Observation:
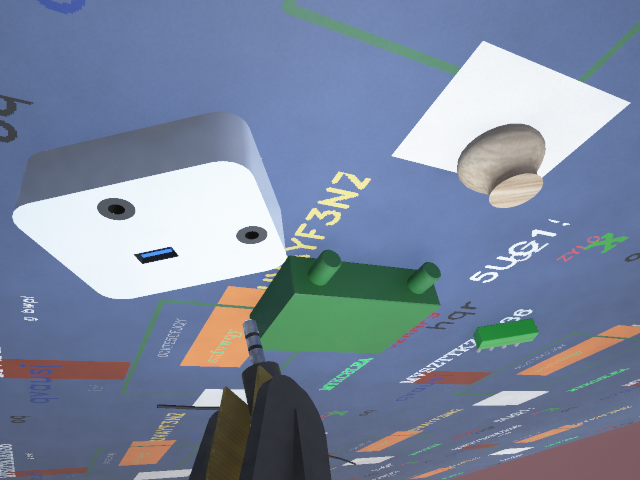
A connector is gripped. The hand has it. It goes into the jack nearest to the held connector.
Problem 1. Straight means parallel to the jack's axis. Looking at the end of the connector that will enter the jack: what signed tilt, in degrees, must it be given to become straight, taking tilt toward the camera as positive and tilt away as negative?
7°
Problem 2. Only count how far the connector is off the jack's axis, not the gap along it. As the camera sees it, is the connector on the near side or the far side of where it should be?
the near side
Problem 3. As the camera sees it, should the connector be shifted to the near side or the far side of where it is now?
the far side
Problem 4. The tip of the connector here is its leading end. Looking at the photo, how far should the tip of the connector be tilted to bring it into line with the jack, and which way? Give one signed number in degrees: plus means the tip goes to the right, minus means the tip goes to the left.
8°
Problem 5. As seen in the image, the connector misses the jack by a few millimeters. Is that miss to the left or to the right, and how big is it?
To the left, 3 mm
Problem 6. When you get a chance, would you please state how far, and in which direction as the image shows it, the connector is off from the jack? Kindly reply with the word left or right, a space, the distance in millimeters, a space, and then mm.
left 3 mm
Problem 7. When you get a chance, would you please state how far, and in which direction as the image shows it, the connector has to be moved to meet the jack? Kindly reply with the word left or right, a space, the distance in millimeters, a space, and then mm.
right 3 mm
